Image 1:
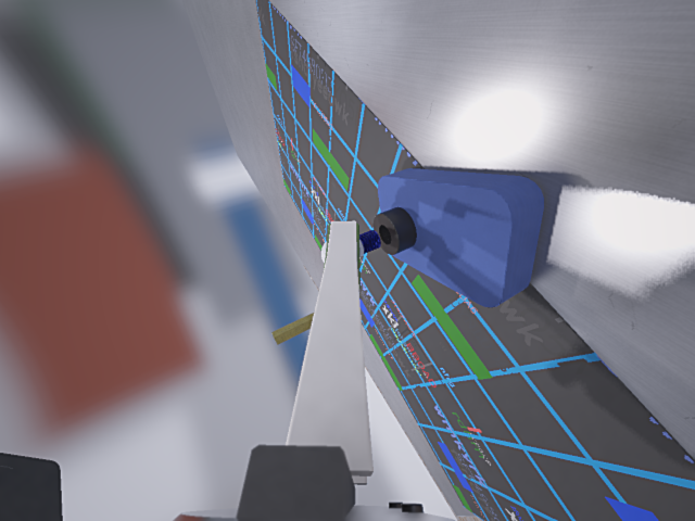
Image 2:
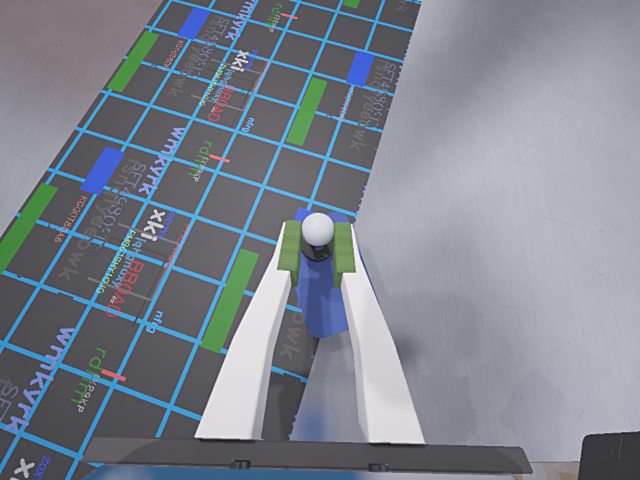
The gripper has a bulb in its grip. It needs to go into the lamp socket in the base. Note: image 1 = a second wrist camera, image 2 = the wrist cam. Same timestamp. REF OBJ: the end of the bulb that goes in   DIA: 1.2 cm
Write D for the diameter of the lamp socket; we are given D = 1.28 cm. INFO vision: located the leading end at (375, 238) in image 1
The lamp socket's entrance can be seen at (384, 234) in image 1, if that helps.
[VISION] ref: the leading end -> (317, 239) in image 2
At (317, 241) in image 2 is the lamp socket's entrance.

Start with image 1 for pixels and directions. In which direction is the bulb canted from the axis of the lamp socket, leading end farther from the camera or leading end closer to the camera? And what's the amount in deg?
0°
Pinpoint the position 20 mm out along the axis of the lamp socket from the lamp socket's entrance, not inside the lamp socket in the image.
(356, 246)
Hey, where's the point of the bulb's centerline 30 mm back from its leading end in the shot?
(330, 257)
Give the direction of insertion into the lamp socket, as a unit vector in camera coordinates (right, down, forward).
[0.87, -0.37, 0.31]
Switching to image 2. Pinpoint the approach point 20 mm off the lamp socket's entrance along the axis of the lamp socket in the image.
(317, 234)
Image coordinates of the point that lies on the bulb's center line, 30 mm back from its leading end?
(318, 227)
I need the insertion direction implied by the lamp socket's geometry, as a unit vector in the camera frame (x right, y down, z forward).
[-0.02, 0.24, 0.97]
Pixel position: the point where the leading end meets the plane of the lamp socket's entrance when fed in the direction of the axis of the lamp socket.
(317, 241)
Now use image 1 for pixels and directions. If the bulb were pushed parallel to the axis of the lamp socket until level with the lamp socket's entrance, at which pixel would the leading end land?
(385, 235)
